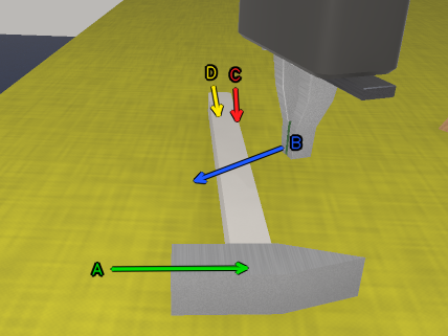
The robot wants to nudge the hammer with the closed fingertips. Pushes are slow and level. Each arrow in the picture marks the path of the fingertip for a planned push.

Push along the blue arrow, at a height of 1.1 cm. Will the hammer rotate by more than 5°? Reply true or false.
true
